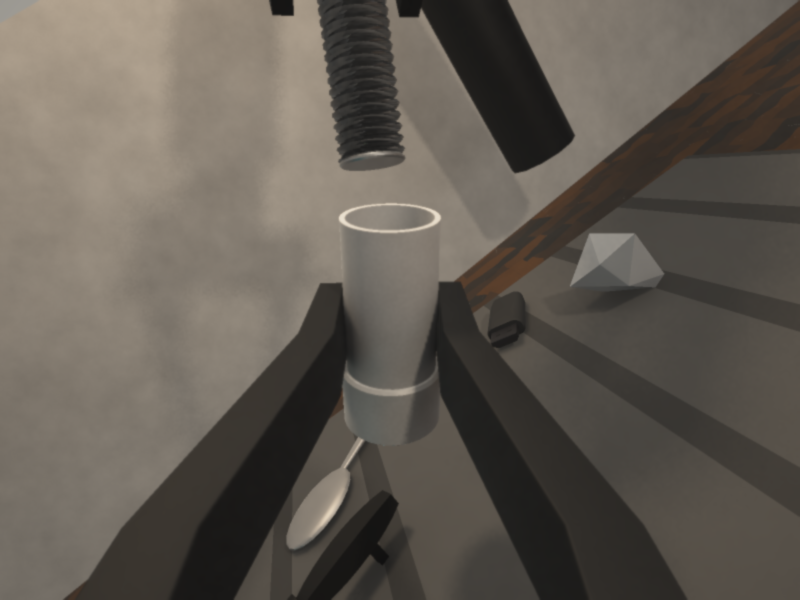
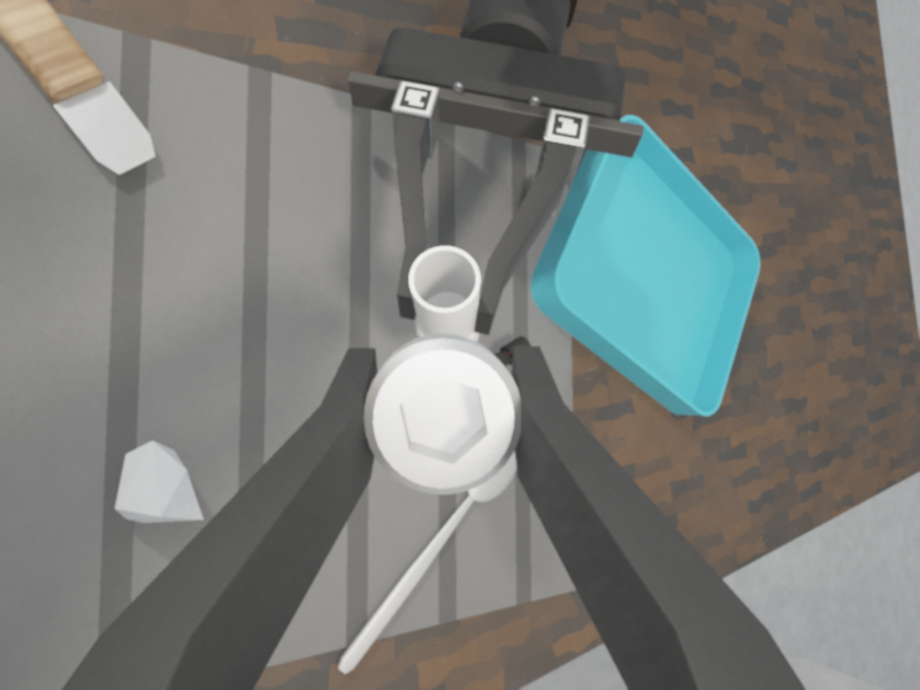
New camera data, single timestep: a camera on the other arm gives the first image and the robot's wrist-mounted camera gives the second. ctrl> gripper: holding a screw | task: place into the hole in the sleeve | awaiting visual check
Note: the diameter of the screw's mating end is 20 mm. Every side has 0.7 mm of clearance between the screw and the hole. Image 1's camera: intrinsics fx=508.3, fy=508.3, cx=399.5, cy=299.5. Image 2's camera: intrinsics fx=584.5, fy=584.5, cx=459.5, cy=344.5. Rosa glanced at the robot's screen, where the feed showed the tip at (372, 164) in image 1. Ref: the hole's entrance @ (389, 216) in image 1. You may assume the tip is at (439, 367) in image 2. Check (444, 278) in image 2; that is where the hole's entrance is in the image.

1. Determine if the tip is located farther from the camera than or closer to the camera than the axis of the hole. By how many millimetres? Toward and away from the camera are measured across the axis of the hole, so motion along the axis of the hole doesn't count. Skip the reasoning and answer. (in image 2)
Closer, 32 mm

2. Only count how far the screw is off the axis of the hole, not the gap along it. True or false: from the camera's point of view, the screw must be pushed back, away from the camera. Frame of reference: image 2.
True

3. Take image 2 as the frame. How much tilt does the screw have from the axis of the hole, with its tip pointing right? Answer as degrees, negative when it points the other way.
-1

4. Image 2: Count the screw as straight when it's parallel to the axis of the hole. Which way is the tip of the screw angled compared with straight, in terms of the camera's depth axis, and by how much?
Away from the camera, 22°

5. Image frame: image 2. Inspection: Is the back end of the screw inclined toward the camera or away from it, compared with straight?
The back end is inclined 22° toward the camera.
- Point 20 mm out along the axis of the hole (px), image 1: (389, 128)
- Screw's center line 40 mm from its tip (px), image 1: (354, 21)
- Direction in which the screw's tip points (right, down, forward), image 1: [0.12, 0.99, 0.08]
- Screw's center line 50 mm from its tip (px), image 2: (442, 398)
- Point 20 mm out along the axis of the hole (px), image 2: (442, 253)
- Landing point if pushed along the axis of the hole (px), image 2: (440, 372)
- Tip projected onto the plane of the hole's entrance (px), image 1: (373, 185)
